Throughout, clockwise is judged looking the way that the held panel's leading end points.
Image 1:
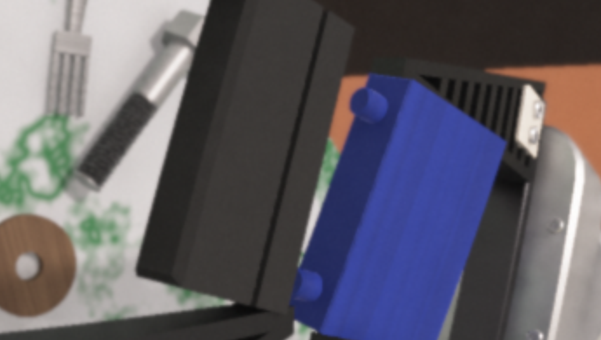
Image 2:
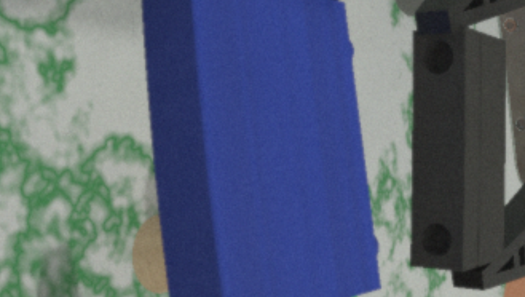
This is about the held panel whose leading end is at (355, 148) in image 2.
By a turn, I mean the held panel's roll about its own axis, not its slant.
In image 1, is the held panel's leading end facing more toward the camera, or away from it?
Toward
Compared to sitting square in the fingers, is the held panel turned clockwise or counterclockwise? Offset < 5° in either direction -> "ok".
Counterclockwise
